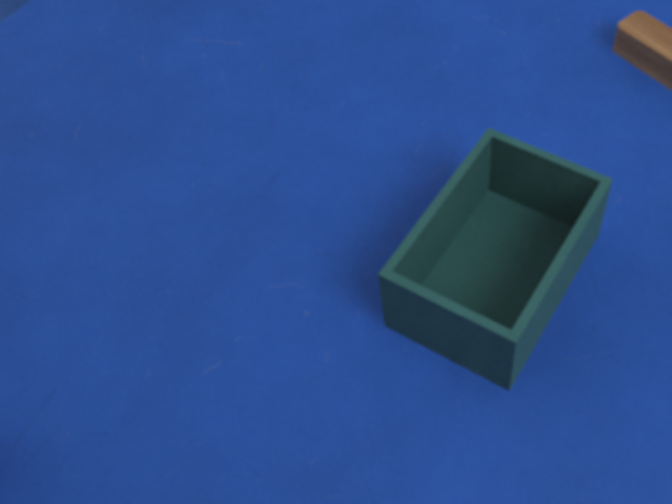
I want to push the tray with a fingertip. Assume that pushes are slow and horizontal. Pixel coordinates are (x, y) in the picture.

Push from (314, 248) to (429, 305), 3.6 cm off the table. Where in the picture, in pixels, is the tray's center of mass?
(497, 258)

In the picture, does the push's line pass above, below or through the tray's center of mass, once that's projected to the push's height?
Below it

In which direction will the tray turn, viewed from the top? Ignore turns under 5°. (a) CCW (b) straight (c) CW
a
